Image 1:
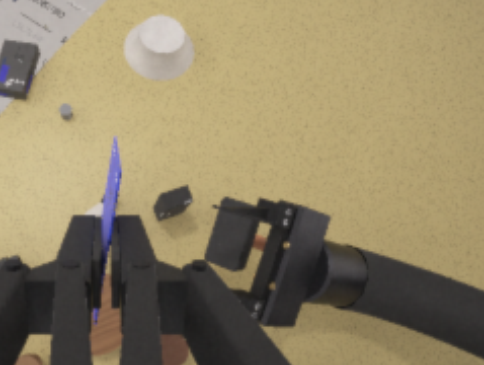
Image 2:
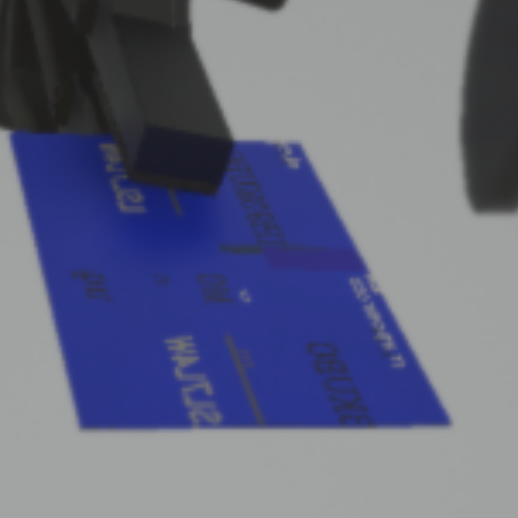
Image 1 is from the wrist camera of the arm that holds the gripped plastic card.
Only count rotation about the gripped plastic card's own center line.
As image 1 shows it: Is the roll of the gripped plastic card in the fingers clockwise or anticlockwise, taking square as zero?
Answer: Clockwise
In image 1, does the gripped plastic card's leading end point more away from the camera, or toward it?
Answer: Away
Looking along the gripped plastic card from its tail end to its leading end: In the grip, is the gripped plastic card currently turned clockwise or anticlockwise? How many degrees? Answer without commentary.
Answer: Clockwise, 9 degrees
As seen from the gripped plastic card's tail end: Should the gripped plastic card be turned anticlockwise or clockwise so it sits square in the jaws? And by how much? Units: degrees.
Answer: Anticlockwise, 9 degrees
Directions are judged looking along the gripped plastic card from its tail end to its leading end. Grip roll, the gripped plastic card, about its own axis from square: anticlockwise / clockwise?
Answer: Clockwise
